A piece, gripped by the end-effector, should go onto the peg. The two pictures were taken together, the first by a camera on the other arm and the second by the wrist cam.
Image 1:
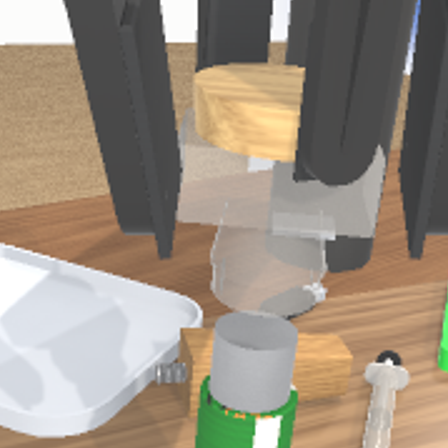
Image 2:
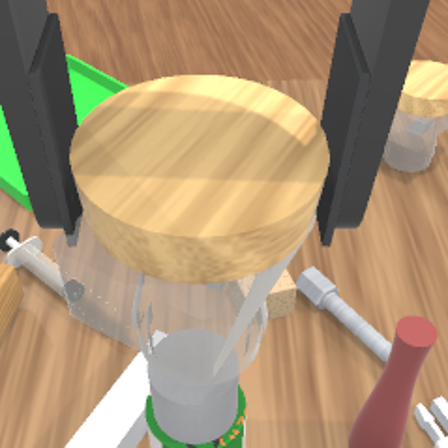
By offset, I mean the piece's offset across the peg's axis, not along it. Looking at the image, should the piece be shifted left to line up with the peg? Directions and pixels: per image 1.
Yes
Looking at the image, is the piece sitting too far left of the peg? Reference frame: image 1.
No
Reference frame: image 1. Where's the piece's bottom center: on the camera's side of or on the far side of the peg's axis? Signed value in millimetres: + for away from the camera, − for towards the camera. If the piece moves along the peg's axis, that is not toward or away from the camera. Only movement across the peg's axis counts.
-1.8
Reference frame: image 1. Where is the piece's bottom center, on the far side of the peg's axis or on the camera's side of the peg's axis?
camera's side
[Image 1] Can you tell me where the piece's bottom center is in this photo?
[265, 290]
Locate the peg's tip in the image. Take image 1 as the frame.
[256, 329]
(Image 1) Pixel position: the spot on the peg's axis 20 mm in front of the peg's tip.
[264, 266]
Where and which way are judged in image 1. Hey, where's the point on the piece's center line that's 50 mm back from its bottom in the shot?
[282, 115]
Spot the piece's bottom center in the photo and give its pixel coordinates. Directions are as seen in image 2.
[199, 333]
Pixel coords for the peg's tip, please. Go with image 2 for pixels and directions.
[193, 364]
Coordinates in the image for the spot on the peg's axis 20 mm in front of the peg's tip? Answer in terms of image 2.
[190, 316]
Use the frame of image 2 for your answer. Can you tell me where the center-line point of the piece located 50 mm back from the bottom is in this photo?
[199, 177]
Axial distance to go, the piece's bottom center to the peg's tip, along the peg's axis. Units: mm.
13.4 mm
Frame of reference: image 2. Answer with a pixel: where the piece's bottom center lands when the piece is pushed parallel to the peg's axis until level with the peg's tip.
[200, 365]
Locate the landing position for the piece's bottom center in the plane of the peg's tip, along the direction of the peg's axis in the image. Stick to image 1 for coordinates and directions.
[260, 332]
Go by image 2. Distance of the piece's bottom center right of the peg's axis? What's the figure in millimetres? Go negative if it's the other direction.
2.1
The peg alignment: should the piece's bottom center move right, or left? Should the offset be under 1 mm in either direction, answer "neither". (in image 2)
left
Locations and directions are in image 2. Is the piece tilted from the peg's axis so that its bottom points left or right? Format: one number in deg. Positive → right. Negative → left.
-1
